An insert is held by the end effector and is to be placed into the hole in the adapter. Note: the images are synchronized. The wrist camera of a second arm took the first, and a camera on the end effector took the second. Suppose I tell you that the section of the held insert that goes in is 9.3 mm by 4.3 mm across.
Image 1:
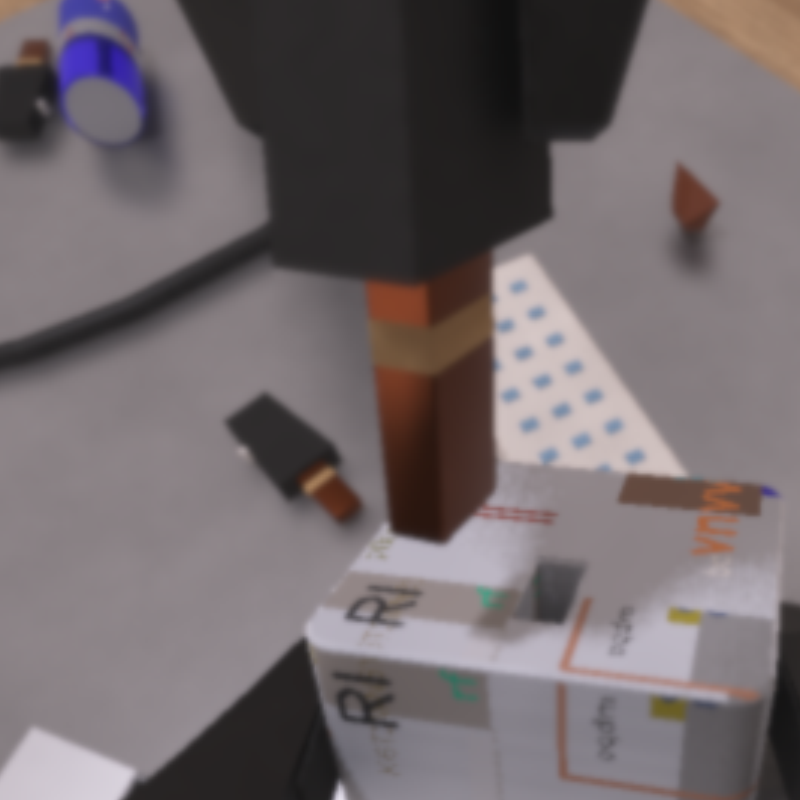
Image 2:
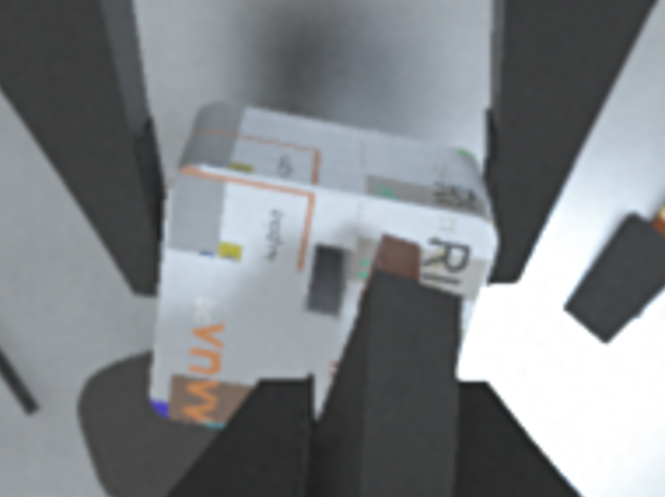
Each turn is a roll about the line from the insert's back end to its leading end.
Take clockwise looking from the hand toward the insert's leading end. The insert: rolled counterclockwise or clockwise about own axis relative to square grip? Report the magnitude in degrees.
18° clockwise
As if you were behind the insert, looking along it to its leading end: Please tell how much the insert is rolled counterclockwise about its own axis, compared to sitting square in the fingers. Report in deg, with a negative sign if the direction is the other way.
-18
